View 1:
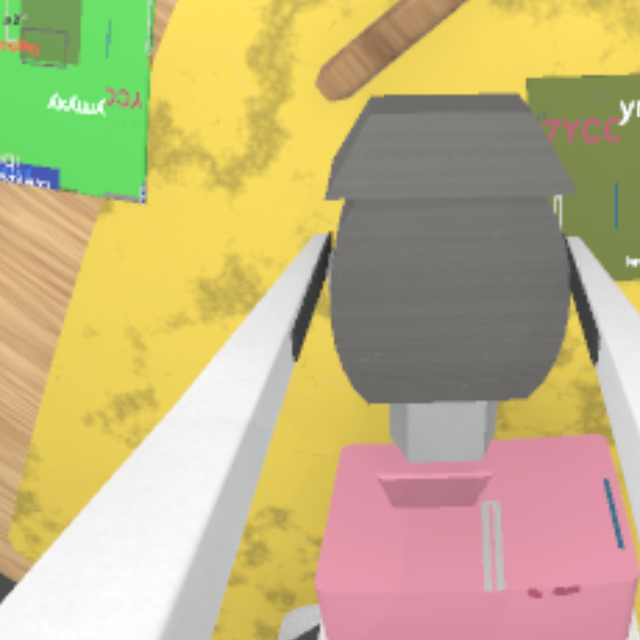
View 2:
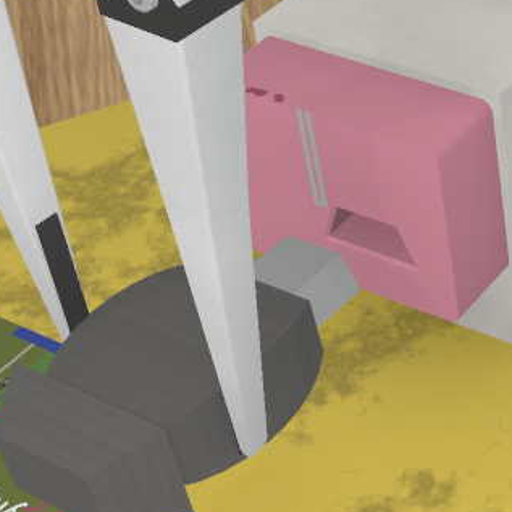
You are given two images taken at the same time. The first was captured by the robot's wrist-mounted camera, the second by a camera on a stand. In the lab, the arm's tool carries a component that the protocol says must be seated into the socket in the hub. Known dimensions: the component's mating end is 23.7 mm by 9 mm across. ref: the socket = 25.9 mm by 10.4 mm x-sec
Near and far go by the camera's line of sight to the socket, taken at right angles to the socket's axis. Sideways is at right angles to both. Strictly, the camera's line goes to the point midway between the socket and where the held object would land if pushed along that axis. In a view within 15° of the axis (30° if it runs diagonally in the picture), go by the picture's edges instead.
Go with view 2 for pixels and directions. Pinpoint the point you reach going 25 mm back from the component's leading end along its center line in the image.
[239, 325]

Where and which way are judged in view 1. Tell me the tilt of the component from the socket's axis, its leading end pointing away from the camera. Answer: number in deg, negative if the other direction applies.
0

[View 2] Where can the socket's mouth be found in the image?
[367, 236]

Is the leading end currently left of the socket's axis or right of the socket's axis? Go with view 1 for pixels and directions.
right

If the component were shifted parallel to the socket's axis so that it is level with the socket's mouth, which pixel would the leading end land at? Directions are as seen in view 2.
[356, 224]

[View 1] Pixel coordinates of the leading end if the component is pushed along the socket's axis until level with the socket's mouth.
[446, 496]

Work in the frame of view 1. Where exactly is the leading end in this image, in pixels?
[444, 449]

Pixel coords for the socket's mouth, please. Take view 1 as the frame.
[434, 490]

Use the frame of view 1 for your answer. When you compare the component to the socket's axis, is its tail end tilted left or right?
right

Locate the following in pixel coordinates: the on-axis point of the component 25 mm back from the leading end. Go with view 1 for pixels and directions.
[446, 353]

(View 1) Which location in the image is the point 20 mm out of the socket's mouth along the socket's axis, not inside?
[429, 421]

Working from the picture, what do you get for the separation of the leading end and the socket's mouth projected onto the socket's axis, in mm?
13.9 mm

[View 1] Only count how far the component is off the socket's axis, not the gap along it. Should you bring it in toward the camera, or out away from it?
Out away from it

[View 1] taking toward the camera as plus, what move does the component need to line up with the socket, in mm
-2.6 mm

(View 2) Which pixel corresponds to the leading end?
[318, 259]

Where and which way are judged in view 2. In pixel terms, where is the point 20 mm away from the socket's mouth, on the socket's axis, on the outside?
[313, 287]

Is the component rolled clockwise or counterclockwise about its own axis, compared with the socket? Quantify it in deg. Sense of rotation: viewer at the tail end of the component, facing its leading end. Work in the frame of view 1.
counterclockwise, 5°

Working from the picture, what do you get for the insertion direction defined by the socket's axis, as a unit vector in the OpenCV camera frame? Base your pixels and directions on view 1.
[0.09, 0.93, 0.36]
